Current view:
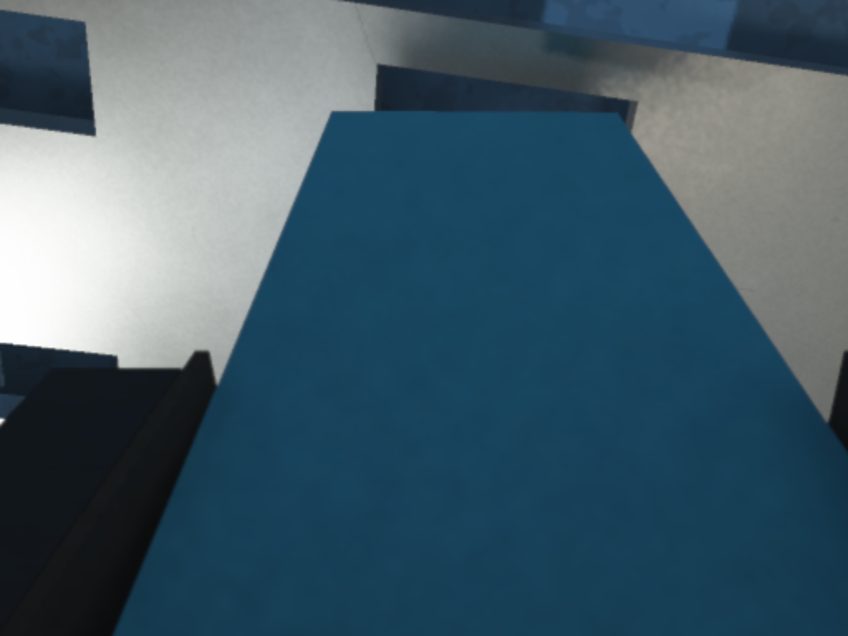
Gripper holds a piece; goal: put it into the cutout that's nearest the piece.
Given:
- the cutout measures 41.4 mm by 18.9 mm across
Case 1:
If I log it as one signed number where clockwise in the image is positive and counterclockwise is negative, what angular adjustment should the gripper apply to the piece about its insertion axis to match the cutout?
5.7°

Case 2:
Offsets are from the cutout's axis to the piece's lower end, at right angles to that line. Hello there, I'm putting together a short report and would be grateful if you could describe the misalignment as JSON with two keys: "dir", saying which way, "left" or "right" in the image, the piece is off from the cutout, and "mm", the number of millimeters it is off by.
{"dir": "left", "mm": 3.0}

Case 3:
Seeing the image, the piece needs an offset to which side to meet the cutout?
The right

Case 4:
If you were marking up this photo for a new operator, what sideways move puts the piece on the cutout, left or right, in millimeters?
Right, 3.0 mm

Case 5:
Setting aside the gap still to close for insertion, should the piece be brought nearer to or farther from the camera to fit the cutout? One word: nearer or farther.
farther

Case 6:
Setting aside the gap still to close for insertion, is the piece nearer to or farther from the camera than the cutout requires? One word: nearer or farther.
nearer

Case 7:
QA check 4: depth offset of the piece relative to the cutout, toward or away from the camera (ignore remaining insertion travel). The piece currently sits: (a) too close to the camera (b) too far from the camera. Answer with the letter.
a

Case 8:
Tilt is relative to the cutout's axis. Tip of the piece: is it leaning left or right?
Left.

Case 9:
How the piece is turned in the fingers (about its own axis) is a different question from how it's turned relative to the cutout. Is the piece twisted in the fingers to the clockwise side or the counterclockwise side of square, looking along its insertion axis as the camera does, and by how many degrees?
the clockwise side, 2.8 degrees

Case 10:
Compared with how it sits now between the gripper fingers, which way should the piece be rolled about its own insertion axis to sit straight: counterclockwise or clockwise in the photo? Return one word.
counterclockwise
